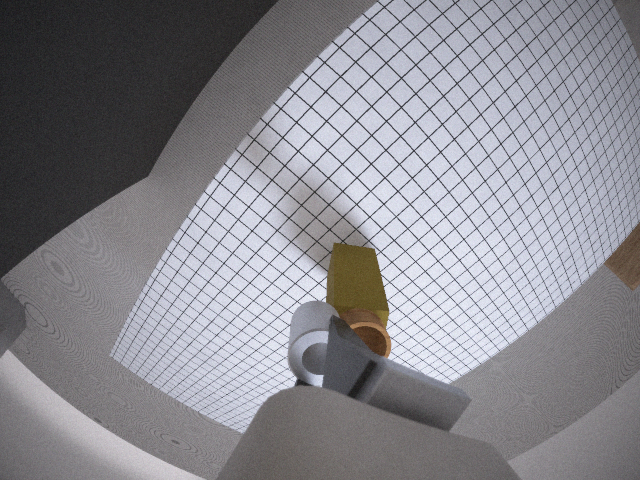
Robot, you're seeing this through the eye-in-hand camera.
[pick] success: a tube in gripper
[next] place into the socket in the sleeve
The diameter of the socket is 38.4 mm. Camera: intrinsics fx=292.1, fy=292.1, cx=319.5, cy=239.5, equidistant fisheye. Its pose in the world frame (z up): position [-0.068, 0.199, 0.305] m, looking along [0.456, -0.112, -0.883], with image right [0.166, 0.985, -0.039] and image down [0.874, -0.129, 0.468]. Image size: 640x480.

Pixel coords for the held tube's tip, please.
(315, 324)
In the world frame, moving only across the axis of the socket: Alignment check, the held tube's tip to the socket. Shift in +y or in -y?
+y
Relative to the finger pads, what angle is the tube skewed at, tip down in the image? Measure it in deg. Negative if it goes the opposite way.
-1
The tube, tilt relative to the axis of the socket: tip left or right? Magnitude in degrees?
left, 1 degree
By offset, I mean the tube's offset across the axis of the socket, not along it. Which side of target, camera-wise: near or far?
Near.
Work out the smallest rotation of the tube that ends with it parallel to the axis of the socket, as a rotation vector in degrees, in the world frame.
[1, -2, 1]
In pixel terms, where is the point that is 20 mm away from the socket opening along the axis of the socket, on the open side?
(367, 359)
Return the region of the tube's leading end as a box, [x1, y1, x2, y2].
[290, 300, 340, 346]
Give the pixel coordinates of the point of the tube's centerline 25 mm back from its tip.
(317, 336)
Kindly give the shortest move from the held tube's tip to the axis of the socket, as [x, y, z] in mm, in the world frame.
[26.9, 33.6, 7.5]
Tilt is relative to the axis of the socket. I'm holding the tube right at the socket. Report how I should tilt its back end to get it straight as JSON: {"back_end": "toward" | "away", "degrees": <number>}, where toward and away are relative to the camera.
{"back_end": "toward", "degrees": 2}
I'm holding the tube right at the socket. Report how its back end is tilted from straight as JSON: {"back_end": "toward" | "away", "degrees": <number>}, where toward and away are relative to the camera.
{"back_end": "away", "degrees": 2}
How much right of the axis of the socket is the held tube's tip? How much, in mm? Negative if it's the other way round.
-30.1
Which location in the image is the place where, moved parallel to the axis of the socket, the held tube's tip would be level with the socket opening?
(315, 322)
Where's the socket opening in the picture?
(363, 348)
